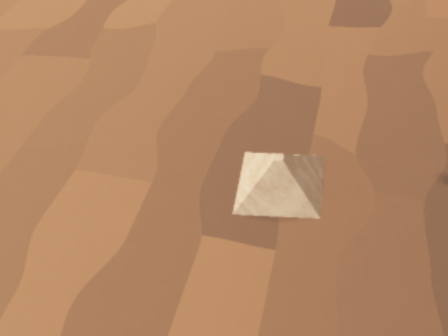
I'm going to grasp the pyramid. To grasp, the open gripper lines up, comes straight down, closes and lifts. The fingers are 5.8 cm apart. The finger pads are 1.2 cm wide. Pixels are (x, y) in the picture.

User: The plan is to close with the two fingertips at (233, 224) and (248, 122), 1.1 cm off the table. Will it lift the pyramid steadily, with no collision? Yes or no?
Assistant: No
